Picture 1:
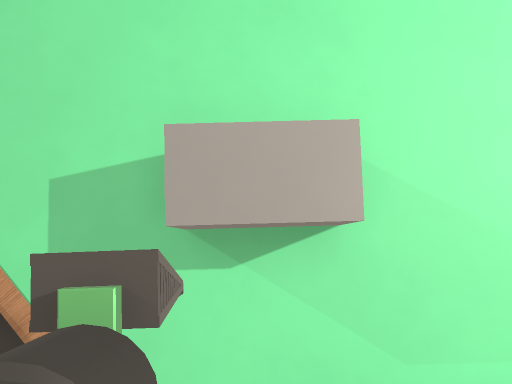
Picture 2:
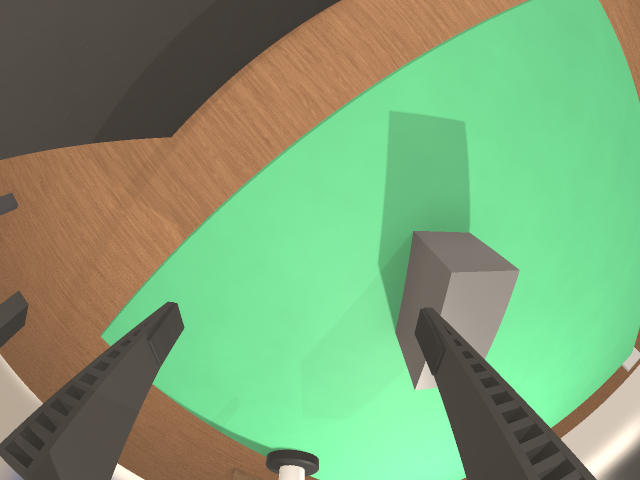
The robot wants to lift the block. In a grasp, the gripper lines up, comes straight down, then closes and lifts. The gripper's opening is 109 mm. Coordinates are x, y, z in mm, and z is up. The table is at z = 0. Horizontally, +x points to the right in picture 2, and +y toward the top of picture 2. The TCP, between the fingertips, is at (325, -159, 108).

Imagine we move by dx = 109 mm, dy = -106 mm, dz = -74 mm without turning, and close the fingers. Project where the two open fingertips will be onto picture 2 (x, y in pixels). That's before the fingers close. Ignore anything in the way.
(369, 363) and (476, 351)

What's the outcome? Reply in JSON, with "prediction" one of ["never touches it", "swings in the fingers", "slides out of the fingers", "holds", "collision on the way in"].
{"prediction": "slides out of the fingers"}

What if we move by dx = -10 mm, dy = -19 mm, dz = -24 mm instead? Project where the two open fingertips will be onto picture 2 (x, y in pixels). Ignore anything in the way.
(190, 316) and (380, 322)

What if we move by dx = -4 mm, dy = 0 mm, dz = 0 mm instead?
(174, 314) and (409, 321)

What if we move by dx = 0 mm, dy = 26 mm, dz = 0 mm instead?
(168, 265) and (427, 269)

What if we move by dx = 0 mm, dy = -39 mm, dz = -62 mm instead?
(230, 308) and (381, 311)

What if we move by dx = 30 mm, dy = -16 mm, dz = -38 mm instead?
(259, 303) and (438, 301)

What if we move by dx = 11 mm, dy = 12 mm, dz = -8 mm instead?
(203, 285) and (438, 287)

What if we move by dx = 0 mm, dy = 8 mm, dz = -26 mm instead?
(198, 275) and (404, 278)
